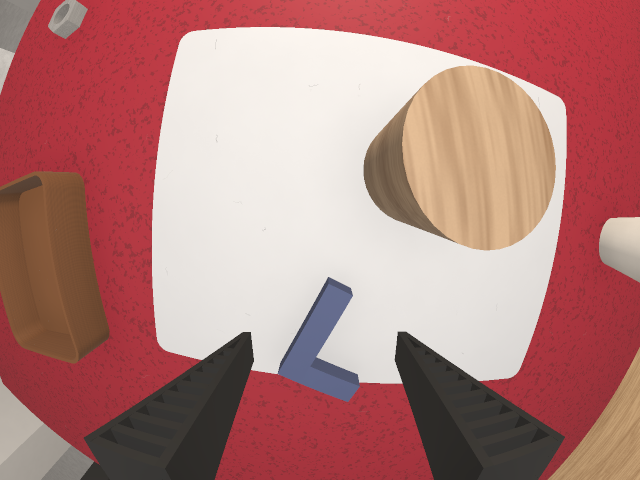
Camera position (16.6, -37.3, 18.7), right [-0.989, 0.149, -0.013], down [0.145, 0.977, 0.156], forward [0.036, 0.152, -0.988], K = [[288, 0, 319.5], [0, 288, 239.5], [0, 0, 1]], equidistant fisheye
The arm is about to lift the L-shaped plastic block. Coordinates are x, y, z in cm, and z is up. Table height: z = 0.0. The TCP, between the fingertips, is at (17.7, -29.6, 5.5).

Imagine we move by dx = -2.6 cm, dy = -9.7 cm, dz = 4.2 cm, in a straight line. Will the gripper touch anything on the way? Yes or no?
Yes

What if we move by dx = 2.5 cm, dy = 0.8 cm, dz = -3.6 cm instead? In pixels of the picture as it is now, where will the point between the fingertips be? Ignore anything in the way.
(288, 335)

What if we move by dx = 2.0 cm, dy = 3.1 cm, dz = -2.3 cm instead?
(300, 374)

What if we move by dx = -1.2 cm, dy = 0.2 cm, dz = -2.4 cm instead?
(344, 328)

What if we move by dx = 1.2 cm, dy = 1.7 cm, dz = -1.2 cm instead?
(308, 365)
